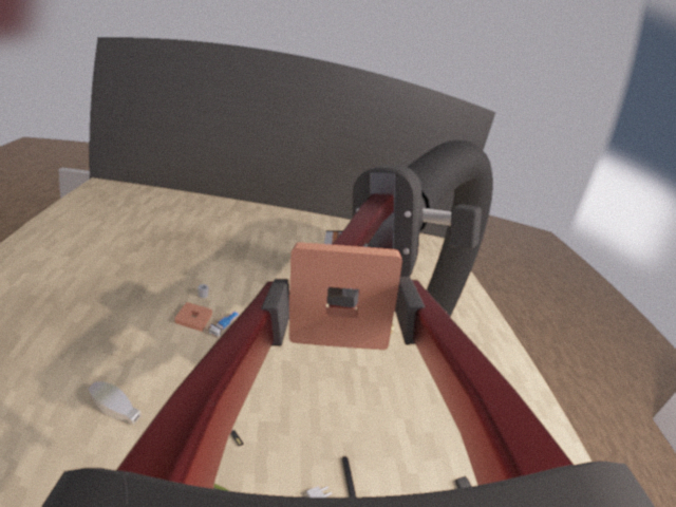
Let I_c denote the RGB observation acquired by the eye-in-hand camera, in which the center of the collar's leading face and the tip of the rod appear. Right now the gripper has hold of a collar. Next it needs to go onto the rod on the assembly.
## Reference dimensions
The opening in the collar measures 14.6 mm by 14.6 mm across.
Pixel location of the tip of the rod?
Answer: (335, 288)
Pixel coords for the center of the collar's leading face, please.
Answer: (342, 294)
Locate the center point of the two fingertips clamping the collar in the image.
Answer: (342, 295)
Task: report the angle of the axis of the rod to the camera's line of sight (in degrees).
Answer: 24°
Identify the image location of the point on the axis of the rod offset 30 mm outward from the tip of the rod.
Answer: (335, 314)
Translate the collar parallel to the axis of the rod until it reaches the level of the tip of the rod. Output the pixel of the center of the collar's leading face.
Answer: (342, 271)
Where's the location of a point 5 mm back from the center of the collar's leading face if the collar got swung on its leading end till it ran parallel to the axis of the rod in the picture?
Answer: (342, 298)
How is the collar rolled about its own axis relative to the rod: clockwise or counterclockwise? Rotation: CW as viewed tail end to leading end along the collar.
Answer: clockwise
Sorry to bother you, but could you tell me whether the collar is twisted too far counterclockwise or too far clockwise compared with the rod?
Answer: Clockwise
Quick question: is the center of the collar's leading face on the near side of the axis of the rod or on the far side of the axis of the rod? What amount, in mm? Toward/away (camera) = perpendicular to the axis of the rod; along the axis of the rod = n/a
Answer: near side, 11 mm
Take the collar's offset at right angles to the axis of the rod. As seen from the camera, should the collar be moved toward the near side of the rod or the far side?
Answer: far
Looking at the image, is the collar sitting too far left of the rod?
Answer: No
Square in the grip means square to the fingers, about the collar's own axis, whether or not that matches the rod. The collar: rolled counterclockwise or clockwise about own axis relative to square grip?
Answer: clockwise
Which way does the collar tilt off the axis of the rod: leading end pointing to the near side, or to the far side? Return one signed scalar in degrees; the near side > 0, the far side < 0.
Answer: 0
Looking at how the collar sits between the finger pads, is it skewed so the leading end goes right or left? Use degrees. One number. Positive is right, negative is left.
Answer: 1
